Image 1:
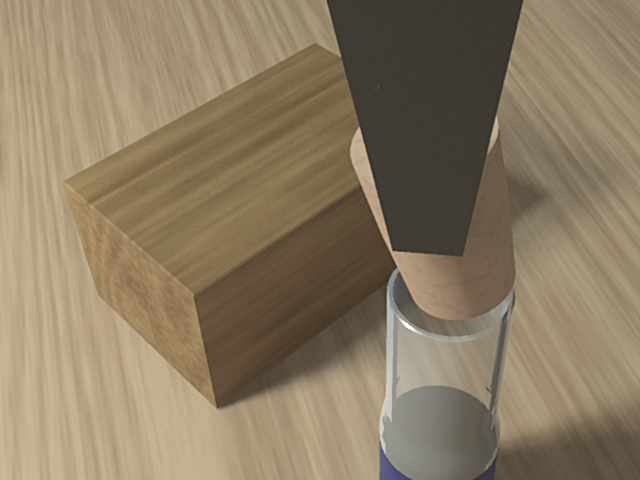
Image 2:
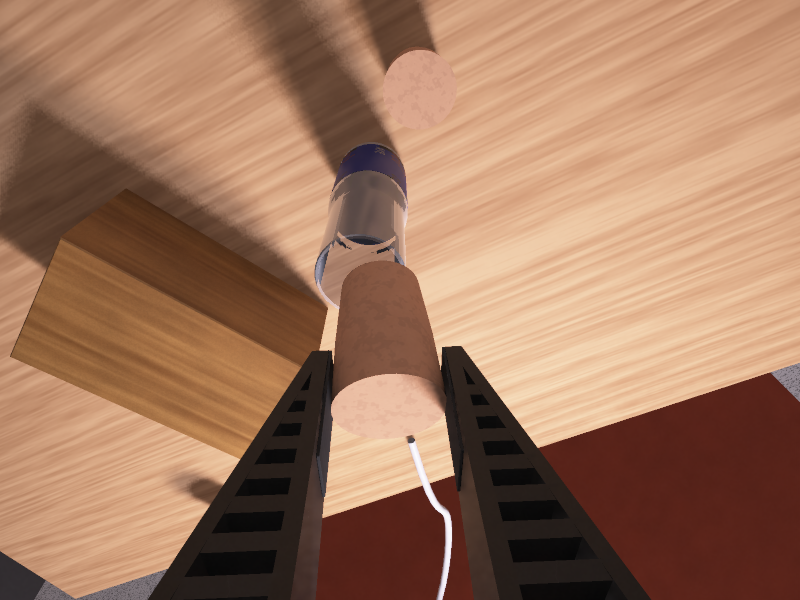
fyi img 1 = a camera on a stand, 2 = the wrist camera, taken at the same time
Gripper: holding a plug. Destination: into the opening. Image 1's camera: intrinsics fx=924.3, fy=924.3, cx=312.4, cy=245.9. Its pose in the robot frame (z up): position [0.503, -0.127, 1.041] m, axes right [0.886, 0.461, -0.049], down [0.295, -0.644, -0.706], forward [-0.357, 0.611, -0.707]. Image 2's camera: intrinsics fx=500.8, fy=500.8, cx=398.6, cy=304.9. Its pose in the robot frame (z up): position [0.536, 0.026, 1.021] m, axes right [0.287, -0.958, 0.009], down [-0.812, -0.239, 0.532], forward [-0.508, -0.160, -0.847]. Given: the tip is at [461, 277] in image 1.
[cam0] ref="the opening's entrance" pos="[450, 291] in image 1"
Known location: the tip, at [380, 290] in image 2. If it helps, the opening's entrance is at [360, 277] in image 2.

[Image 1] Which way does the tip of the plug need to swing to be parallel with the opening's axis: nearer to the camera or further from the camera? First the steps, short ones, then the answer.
Tip at [461, 277]
10 mm back along its center line: [453, 247]
If it were straight, that would be at [464, 245]
The difference has a component of 2.2 px nearer to the camera
At about 3.33 px/mm, that's 2.2 / 3.33 = 0.7 mm
Its rear end leans asin(0.7 / 10) = 4° that way, so its tip points further from the camera
Answer: Nearer
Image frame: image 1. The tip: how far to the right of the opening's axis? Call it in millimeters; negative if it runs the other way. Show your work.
Tip at [461, 277], opening at [450, 291]
Gap along the axis ≈ 12.3 mm
Pushed straight in, it lands at [458, 314]
Its miss has a component of 9.4 px to the right
Scale that way ≈ 4.37 px/mm
Offset = 9.4 / 4.37 = 2.2 mm
Answer: 2.2
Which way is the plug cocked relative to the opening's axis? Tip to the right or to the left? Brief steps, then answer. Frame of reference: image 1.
Tip at [461, 277]
10 mm back along its center line: [453, 247]
If it were straight, that would be at [464, 245]
The difference has a component of 11.1 px to the left
At about 4.77 px/mm, that's 11.1 / 4.77 = 2.3 mm
Its rear end leans asin(2.3 / 10) = 13° that way, so its tip points to the right
Answer: Right
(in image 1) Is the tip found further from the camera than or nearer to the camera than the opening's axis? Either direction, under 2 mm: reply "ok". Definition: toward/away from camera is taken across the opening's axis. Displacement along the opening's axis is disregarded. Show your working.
Image 1: tip at [461, 277], opening at [450, 291]
Image 2: tip at [380, 290], opening at [360, 277]
Let g be the gap along the axis, d the offset away from image 1's camera, and s the offset to the right in image 1
s ≈ 2.2 mm
In image 1 it looks 3.2 mm out along the axis: 0.67 g + 0.74 d - 0.01 s = 3.2
In image 2 it looks 6.4 mm across the axis (right is positive): -0.99 d - 0.16 s = 6.4
Solving: g = 12.3 mm, d = -6.8 mm
Answer: Nearer
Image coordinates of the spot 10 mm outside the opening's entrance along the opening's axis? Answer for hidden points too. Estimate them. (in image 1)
[453, 261]
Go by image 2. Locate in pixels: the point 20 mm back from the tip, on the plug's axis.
[384, 340]
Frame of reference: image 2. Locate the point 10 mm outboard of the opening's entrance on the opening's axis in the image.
[358, 292]
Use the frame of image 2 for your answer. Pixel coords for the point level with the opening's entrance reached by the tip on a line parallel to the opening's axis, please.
[381, 270]
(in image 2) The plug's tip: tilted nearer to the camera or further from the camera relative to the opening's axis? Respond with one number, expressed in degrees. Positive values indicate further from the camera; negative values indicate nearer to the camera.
-13
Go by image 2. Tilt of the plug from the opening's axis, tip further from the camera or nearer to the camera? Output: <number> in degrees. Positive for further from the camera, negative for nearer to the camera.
-13
